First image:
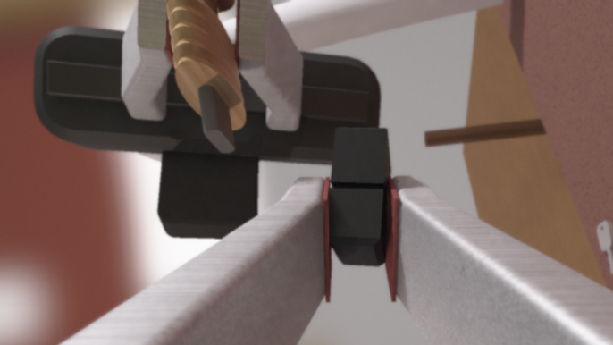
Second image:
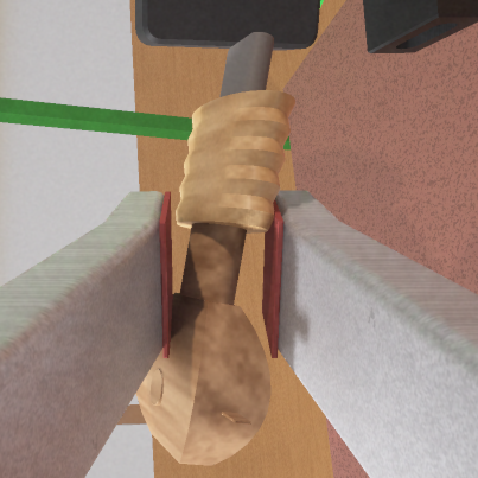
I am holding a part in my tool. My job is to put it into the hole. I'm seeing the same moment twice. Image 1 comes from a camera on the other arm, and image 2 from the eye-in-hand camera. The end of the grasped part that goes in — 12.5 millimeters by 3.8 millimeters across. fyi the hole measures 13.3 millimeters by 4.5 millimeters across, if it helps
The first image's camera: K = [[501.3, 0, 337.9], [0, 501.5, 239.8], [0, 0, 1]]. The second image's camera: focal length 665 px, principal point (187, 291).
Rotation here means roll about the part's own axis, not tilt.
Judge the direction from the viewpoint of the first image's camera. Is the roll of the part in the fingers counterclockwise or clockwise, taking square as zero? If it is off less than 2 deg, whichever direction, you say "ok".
counterclockwise
